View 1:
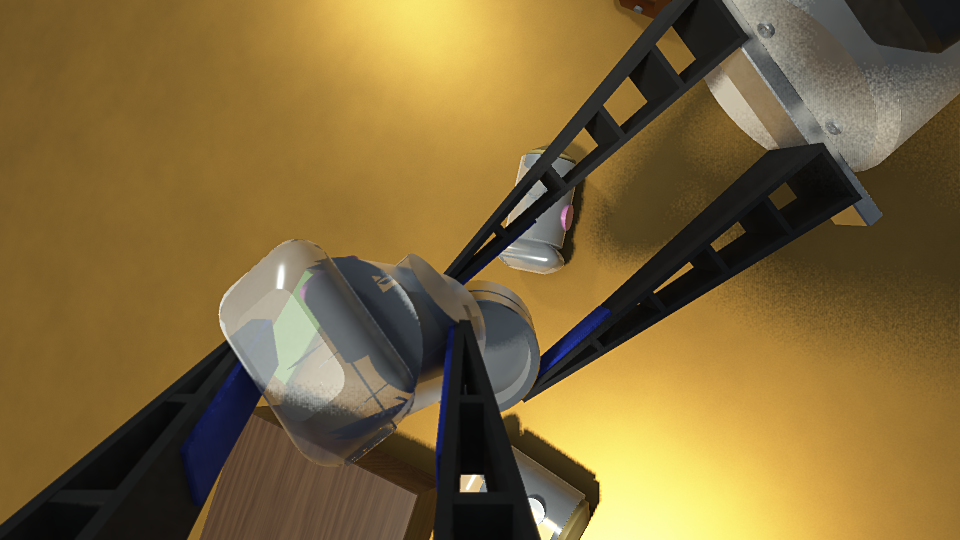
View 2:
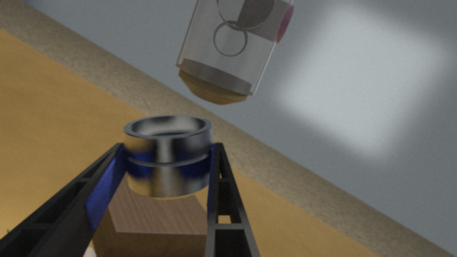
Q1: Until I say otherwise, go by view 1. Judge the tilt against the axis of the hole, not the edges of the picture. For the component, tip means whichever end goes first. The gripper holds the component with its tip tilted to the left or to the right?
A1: The tip is tilted to the right.

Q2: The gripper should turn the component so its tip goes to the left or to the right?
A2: So the tip goes to the left.

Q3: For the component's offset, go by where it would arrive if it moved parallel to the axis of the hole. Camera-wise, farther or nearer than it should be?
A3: Nearer

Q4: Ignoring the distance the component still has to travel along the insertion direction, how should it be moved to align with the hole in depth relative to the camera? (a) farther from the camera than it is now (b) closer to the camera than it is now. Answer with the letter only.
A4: a

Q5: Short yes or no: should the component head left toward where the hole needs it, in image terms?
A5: No

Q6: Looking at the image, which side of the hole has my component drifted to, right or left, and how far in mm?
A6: Left, 12.8 mm

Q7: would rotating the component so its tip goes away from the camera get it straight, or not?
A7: no
